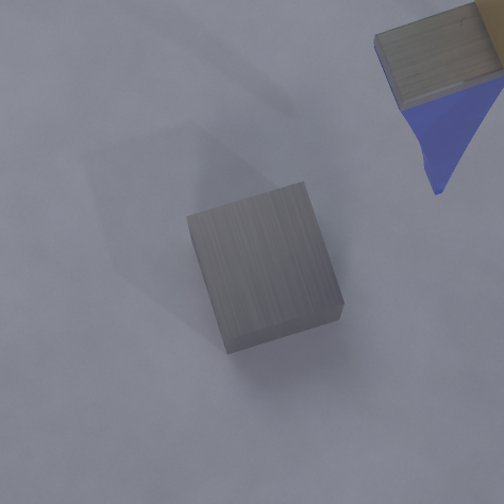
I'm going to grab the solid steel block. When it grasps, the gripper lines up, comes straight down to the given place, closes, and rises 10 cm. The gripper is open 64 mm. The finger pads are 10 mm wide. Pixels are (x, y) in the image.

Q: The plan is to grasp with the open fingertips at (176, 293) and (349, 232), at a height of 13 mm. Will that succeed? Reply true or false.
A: true
